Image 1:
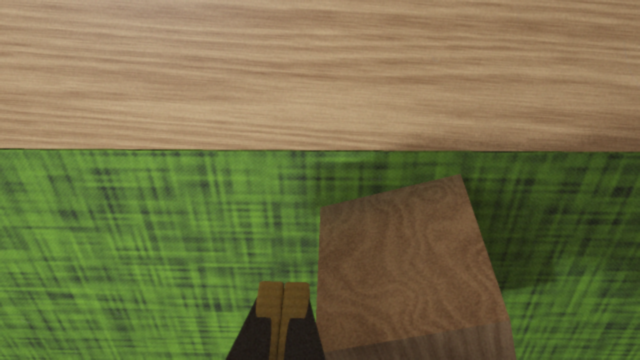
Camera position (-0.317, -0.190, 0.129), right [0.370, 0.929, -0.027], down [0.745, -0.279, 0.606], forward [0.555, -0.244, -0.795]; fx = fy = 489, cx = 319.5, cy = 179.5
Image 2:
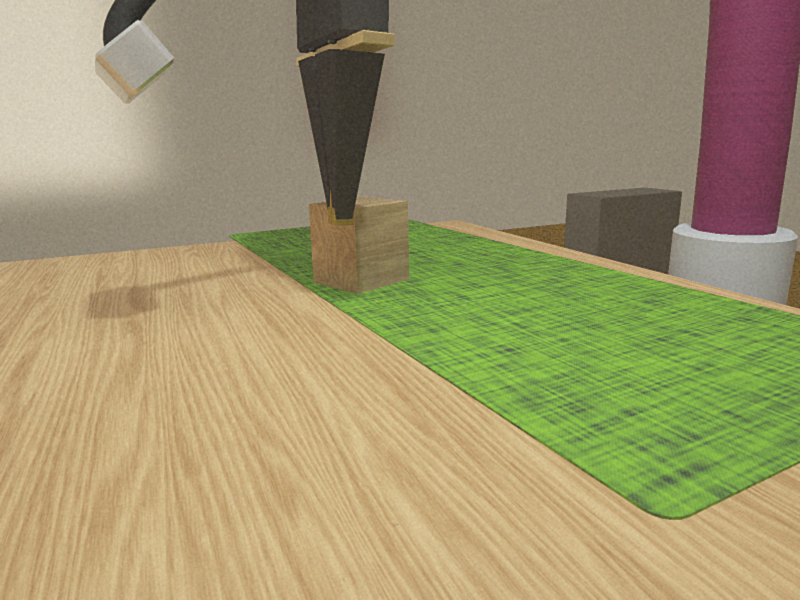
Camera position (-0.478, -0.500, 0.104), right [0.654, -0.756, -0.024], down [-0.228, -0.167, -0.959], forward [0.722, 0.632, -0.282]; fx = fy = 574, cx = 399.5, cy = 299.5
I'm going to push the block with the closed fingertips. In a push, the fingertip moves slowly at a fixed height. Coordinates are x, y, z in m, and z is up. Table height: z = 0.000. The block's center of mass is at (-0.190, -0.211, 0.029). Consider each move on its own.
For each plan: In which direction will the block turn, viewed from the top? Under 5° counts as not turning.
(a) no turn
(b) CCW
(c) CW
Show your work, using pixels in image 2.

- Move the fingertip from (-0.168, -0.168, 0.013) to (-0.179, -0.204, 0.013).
Center of mass: (360, 242)
Path: (342, 252) to (364, 260)
Looking along the push, its line passes 0.008 m left of the center of mass.
Pushing on the left turns it clockwise.
Answer: c

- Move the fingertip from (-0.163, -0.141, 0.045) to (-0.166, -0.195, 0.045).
Center of mass: (360, 242)
Path: (321, 208) to (366, 214)
Looking along the push, its line passes 0.023 m left of the center of mass.
Pushing on the left turns it clockwise.
Answer: c

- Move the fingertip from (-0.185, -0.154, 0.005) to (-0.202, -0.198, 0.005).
Center of mass: (360, 242)
Path: (315, 263) to (337, 275)
Looking along the push, its line passes 0.016 m right of the center of mass.
Pushing on the right turns it counterclockwise.
Answer: b

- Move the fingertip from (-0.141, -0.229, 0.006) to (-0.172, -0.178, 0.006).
Center of mass: (360, 242)
Path: (422, 263) to (347, 262)
Looking along the push, its line passes 0.032 m right of the center of mass.
Pushing on the right turns it counterclockwise.
Answer: b

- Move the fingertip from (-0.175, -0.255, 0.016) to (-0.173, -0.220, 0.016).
Center of mass: (360, 242)
Path: (420, 263) to (385, 257)
Looking along the push, its line passes 0.017 m right of the center of mass.
Pushing on the right turns it counterclockwise.
Answer: b
